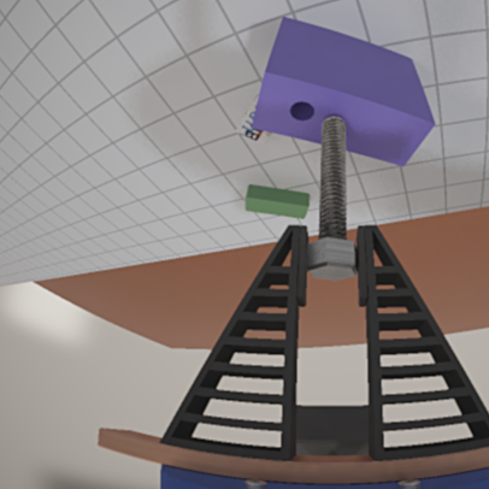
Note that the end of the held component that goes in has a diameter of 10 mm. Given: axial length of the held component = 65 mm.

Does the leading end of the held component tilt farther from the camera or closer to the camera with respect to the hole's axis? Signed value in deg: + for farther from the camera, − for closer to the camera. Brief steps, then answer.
If it were straight, the held component would be seen about 39° from end-on
It's seen about 46° from end-on
Its rear end leans 46 - 39 = 7° farther from the camera, so its leading end points closer to the camera
So: -7
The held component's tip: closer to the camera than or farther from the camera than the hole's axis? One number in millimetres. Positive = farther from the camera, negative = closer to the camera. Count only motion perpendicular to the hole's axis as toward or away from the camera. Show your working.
Leading end at [333, 123], hole at [302, 111]
Gap along the axis ≈ 1.7 mm
Pushed straight in, it lands at [333, 121]
Its miss has a component of 8.7 px farther from the camera
Scale that way ≈ 1.86 px/mm
Offset = 8.7 / 1.86 = 4.7 mm
So: 4.7
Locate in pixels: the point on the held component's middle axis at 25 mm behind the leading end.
[333, 171]
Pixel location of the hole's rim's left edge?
[289, 110]
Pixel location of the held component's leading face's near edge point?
[334, 115]
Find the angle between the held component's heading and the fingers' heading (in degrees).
7
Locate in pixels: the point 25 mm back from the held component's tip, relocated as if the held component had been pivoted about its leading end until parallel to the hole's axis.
[334, 166]
